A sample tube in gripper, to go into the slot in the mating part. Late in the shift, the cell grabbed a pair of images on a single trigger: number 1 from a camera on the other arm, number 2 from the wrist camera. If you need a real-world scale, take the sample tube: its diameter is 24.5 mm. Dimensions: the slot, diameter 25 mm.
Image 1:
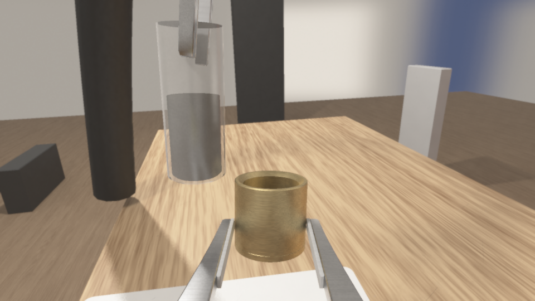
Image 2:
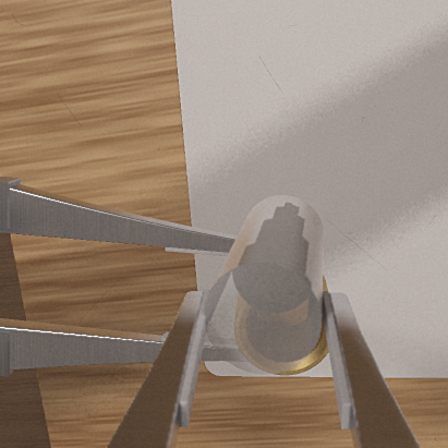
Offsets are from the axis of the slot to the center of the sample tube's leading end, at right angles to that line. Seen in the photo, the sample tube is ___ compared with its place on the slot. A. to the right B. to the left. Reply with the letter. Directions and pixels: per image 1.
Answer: B
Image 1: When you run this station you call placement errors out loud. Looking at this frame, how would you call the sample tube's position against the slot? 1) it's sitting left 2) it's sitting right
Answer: 1
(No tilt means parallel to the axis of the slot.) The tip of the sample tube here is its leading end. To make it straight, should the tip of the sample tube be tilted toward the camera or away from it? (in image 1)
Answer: The tip should be tilted 6° toward the camera.
